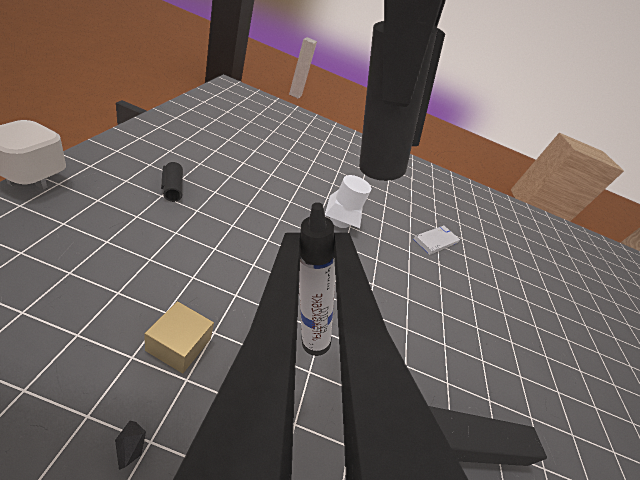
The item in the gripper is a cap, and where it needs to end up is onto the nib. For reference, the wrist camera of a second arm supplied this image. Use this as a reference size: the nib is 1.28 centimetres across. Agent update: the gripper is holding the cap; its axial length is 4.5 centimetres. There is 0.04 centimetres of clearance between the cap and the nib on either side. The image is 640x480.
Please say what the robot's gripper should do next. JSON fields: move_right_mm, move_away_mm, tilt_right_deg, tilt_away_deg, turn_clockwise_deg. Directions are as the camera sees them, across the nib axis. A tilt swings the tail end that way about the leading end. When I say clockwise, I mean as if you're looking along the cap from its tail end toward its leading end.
{"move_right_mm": -21.2, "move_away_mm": -25.3, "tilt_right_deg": 0, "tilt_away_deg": 0, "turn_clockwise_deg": 0}
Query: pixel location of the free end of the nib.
(317, 206)
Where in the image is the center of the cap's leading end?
(382, 167)
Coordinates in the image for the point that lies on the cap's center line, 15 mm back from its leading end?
(388, 129)
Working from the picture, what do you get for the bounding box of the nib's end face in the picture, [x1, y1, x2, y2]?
[311, 202, 323, 209]
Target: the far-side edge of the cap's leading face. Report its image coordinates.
(382, 155)
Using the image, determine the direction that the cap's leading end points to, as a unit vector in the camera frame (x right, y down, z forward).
[0.01, 0.70, 0.71]
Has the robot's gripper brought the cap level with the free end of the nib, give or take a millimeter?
Yes
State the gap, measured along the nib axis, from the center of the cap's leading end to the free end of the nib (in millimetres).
0
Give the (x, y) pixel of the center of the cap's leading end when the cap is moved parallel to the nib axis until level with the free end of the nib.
(382, 168)
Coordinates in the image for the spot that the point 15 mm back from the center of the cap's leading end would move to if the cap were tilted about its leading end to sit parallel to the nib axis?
(388, 130)
